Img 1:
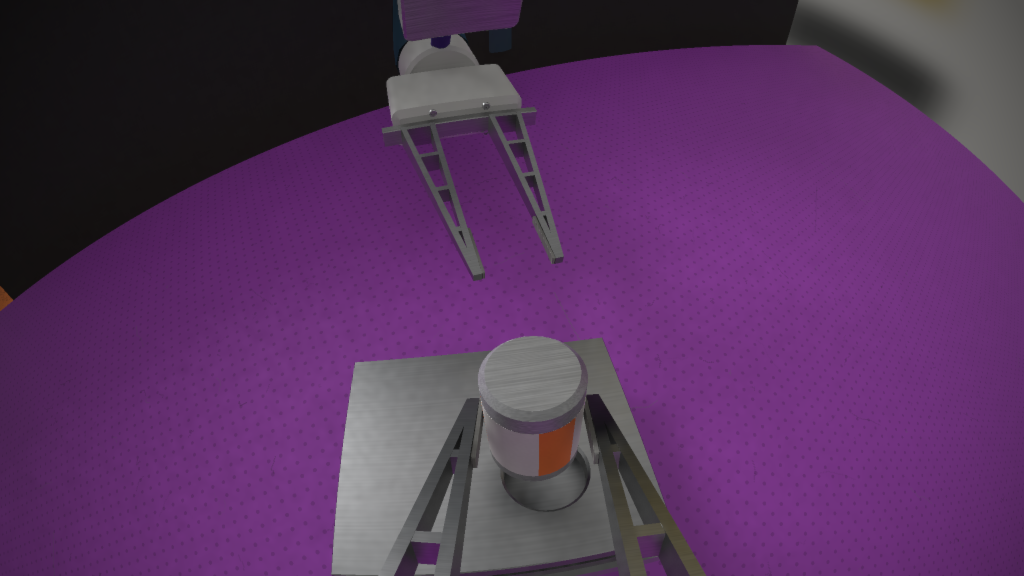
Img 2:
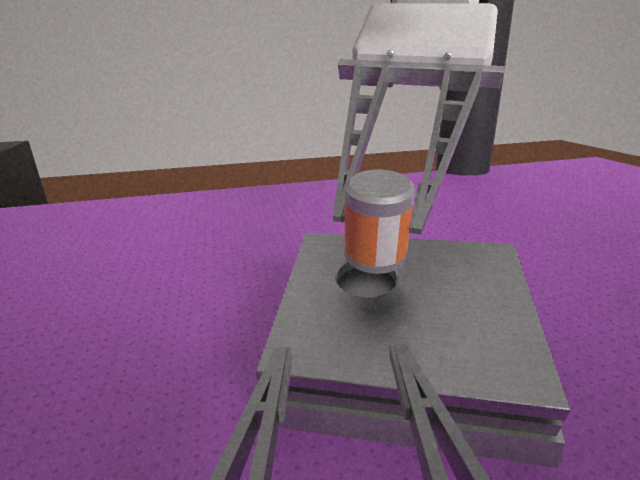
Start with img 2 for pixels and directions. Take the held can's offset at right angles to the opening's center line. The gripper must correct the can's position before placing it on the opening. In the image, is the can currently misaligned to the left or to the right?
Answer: To the right
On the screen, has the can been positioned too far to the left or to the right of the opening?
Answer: It has been positioned too far to the right.
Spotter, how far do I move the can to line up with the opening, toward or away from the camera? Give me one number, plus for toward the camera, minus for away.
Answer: -3.7 mm
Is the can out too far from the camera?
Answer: No
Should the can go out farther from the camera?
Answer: Yes
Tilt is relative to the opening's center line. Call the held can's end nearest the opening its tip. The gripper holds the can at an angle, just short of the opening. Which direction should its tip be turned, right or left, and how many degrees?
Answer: Right, 2 degrees
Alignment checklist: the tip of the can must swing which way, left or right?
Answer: right
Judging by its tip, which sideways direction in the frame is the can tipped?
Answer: Left
